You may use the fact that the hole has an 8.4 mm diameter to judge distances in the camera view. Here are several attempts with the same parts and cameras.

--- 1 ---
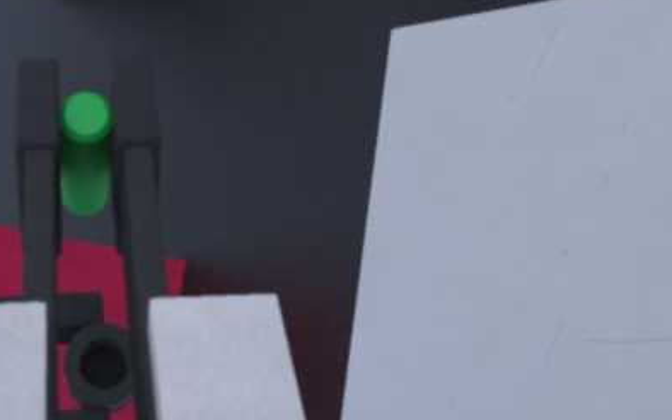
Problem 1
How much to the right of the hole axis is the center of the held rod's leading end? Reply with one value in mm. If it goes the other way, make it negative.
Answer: -4
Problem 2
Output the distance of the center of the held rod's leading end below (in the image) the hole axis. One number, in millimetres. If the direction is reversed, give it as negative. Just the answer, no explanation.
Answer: -29

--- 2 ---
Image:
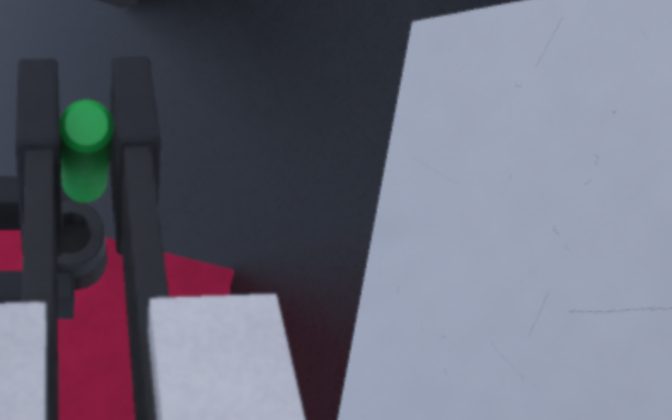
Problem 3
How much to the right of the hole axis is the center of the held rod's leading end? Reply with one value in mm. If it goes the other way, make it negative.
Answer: 4
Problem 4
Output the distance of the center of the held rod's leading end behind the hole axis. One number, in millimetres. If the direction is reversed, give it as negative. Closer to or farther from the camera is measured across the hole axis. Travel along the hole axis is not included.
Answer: 2

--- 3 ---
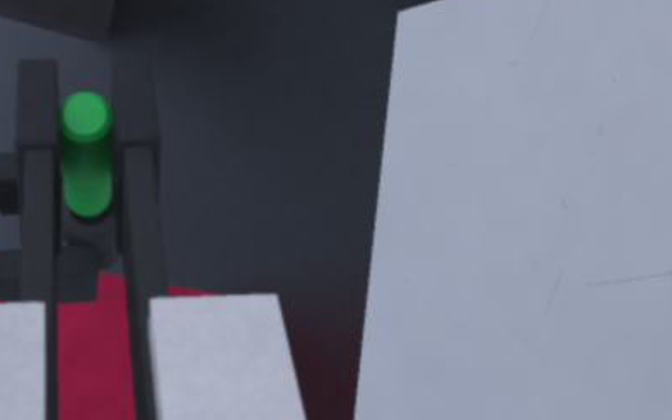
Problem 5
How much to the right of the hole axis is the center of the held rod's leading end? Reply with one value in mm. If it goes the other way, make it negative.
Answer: 0
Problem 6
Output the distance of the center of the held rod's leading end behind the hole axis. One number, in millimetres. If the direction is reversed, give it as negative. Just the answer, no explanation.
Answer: -2

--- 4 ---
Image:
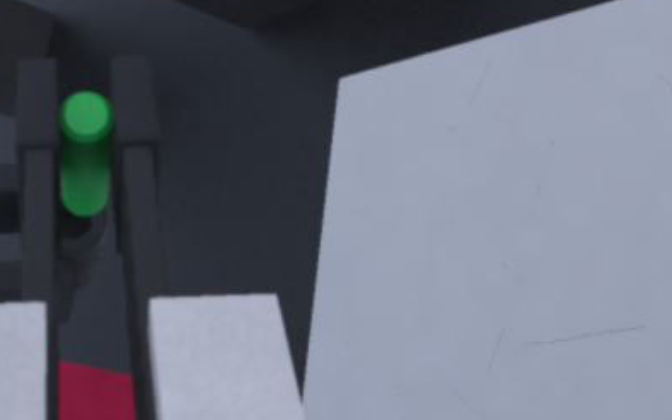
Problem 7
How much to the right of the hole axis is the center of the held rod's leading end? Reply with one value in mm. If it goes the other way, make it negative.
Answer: 2

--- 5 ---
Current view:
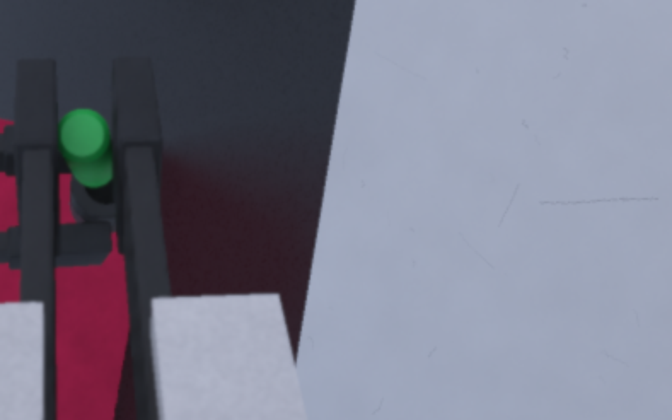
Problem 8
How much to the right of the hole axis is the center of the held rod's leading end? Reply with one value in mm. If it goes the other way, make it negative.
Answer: -3
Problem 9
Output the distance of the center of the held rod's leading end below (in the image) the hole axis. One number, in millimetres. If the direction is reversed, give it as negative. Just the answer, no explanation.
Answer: -1

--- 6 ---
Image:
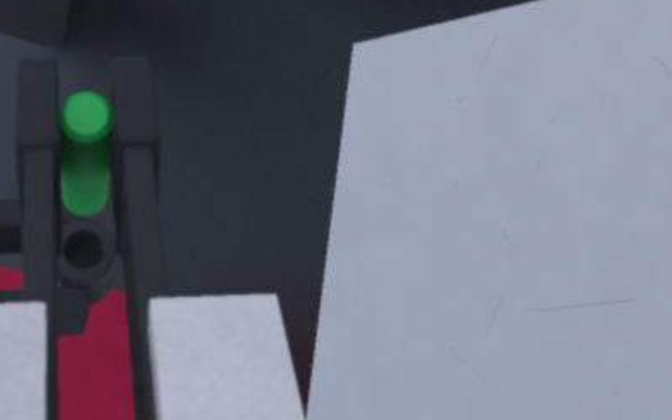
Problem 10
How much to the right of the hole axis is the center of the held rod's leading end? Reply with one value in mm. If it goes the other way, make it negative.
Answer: 0
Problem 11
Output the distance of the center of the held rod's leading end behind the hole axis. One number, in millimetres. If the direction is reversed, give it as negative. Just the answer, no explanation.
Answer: 0

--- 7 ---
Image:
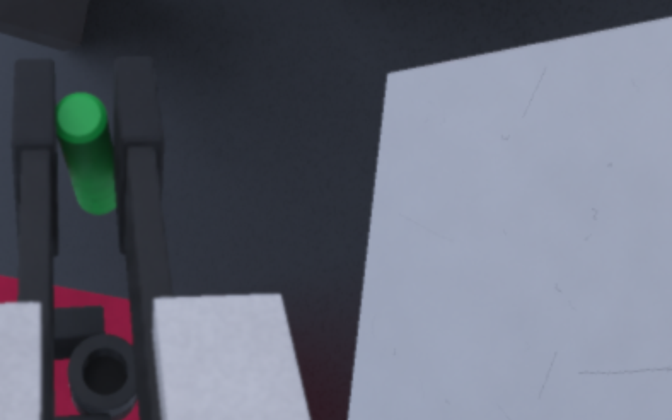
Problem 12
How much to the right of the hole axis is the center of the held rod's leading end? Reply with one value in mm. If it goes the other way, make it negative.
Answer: -1
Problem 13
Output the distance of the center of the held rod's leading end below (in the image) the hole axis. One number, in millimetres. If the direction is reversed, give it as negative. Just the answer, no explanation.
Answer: -28

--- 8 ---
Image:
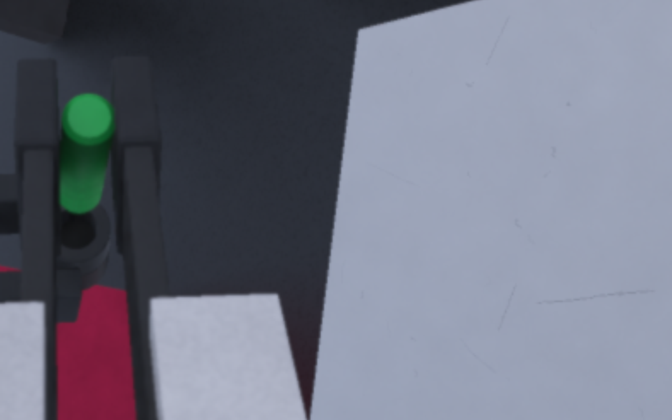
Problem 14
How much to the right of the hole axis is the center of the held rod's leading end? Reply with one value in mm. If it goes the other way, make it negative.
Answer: 1
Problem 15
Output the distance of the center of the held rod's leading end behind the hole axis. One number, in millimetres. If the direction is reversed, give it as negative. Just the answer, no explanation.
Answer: 1
